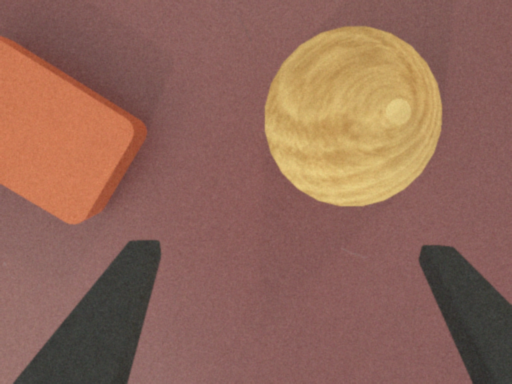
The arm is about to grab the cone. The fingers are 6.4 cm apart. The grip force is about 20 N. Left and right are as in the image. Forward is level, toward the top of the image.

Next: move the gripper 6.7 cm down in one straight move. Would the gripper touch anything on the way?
No.

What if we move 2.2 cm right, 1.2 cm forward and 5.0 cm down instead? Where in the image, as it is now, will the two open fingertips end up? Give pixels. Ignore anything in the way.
(251, 178) and (431, 181)

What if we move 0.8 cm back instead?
(161, 280) and (418, 284)
